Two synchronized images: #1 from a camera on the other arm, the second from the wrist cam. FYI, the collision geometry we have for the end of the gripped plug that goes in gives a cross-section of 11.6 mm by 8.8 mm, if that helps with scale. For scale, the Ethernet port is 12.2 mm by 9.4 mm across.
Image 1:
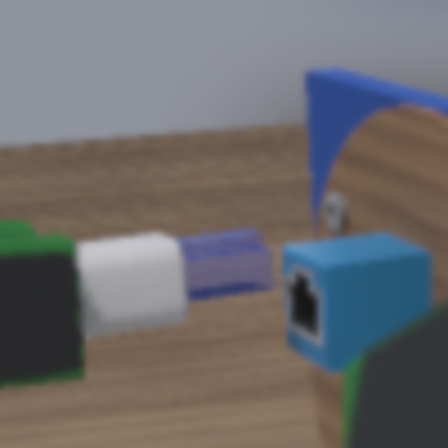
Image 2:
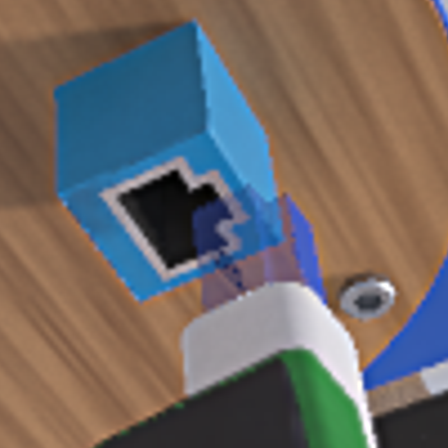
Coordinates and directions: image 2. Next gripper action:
Roll the gripped plug 5 degrees clockwise, as seen from its rear end. Move the gripped plug 7.7 mm to the left and 3.1 mm away from the viewer. Then push it straight in.
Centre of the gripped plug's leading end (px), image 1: (260, 264)
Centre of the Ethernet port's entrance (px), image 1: (304, 309)
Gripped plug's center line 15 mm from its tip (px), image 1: (172, 277)
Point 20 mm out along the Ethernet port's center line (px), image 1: (187, 326)
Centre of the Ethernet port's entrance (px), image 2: (172, 220)
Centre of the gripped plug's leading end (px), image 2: (249, 232)
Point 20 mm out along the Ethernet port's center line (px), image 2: (186, 356)
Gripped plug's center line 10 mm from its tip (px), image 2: (261, 302)
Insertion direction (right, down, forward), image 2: [0.01, -0.72, 0.70]
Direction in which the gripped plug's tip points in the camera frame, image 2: [0.00, -0.73, 0.68]
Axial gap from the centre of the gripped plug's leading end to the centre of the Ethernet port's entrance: 6.9 mm
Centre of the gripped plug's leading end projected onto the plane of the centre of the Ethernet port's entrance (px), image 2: (243, 188)
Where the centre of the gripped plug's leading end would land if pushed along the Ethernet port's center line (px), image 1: (300, 259)
